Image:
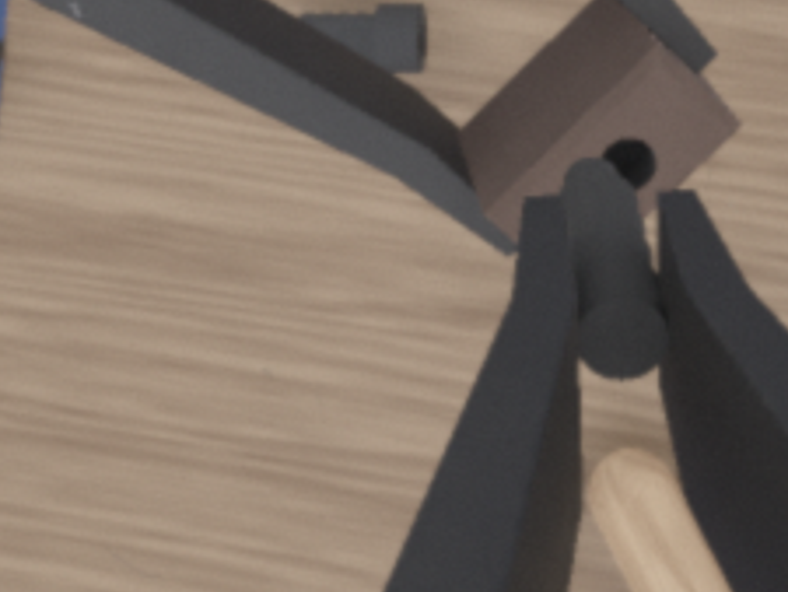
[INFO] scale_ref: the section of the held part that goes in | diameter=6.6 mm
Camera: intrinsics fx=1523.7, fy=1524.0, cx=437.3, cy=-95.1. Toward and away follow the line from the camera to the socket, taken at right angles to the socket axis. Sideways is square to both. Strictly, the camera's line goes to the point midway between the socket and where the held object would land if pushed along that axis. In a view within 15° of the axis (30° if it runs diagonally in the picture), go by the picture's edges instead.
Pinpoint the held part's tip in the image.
[590, 181]

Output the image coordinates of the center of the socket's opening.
[627, 165]

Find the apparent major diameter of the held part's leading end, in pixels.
56 px

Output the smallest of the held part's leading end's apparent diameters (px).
50 px

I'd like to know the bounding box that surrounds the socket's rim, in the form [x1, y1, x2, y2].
[598, 137, 656, 192]

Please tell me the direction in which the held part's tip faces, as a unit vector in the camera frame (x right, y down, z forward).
[0.01, -0.27, 0.96]

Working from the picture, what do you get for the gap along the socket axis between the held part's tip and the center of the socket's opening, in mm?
10.3 mm

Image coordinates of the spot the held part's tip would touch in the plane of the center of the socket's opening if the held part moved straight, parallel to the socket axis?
[572, 145]

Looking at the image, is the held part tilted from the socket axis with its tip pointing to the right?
yes

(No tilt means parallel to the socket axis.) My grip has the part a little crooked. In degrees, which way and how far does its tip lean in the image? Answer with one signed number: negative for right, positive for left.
-6.8°

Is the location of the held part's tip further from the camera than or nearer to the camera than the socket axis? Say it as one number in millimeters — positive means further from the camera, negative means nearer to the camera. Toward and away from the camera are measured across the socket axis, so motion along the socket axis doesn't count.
-6.0

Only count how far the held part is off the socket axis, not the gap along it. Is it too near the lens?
Yes
